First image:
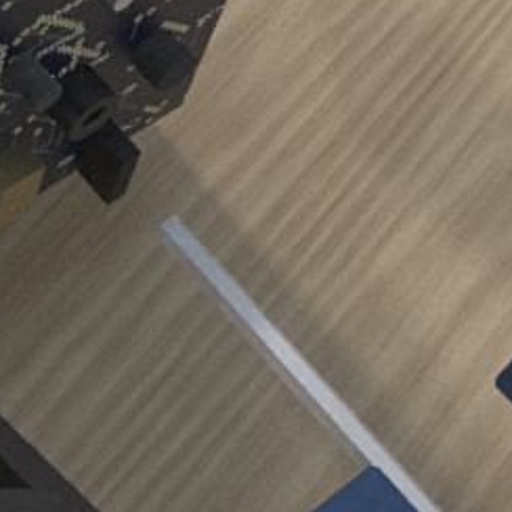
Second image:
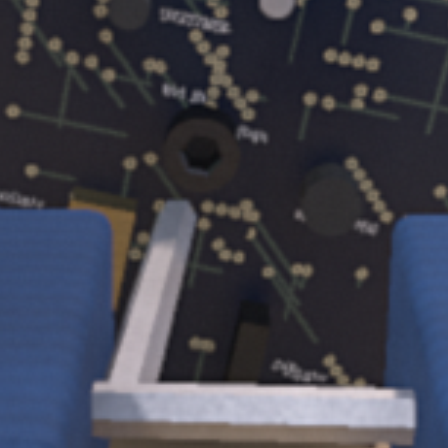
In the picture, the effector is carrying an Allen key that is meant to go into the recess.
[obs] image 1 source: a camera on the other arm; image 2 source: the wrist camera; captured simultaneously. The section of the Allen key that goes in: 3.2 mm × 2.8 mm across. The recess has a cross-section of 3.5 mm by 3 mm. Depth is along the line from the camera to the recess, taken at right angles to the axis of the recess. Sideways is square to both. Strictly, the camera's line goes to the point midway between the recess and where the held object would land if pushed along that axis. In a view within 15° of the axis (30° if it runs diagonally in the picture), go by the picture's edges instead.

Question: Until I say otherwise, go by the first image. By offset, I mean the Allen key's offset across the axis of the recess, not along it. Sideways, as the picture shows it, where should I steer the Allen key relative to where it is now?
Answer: Further right
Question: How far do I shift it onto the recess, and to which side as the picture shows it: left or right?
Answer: 2 mm to the right
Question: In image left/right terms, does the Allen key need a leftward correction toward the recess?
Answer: No
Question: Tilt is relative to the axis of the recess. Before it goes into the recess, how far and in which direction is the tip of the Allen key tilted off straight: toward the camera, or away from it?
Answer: 6° away from the camera
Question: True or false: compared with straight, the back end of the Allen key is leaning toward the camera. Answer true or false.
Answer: true
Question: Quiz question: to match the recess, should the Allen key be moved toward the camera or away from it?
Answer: Toward it
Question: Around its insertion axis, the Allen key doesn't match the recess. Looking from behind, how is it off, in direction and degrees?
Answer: Counter-clockwise by 11°
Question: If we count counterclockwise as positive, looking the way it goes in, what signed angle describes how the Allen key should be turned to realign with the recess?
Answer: -11°
